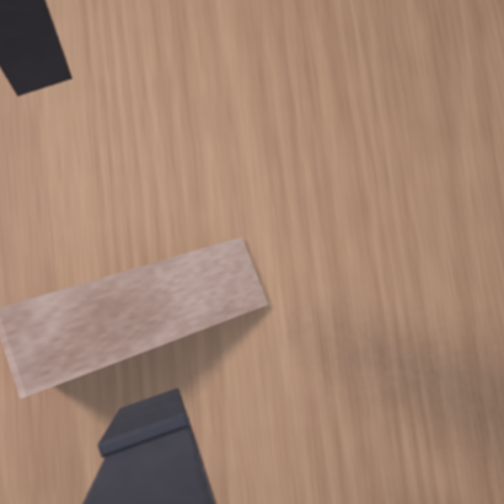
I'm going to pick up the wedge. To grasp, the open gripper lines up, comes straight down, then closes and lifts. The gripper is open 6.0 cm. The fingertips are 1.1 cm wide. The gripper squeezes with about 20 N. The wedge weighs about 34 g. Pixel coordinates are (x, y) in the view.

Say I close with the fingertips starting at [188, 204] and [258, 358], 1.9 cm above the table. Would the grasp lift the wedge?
No.
